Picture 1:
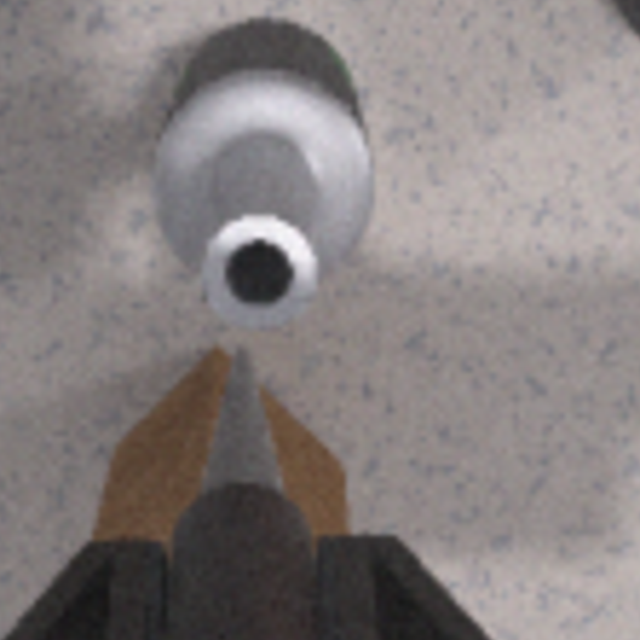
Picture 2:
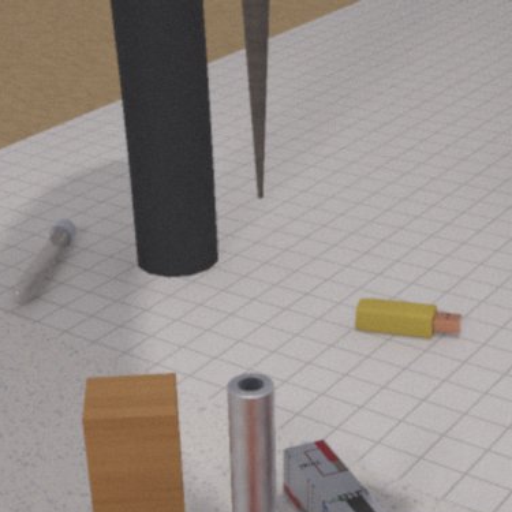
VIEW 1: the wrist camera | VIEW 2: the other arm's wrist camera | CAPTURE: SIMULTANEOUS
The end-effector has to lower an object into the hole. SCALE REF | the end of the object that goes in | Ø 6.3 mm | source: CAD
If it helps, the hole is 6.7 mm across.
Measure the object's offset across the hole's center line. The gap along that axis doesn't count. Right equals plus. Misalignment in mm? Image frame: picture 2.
3.4 mm
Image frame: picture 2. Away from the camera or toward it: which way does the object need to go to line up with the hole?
away
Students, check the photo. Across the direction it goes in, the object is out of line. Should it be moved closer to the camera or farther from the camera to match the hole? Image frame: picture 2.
Farther
